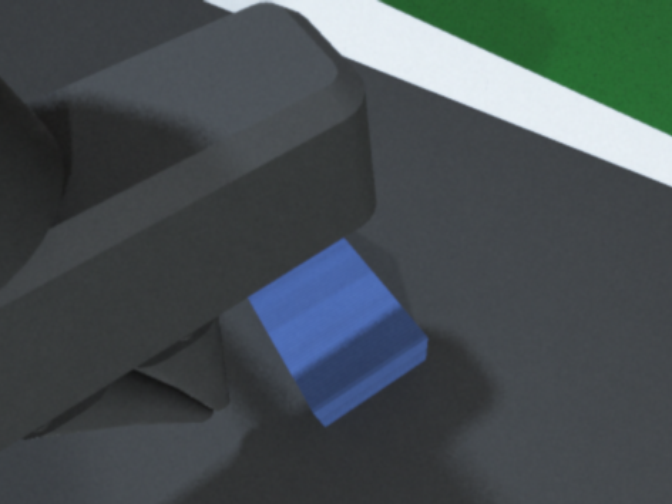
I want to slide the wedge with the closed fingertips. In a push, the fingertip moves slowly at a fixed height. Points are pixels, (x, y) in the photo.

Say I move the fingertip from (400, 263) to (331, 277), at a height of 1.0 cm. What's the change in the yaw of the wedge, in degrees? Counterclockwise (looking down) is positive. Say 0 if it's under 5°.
27

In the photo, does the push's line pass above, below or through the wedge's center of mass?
Above it

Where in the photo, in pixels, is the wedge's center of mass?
(337, 327)

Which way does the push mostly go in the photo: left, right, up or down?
left
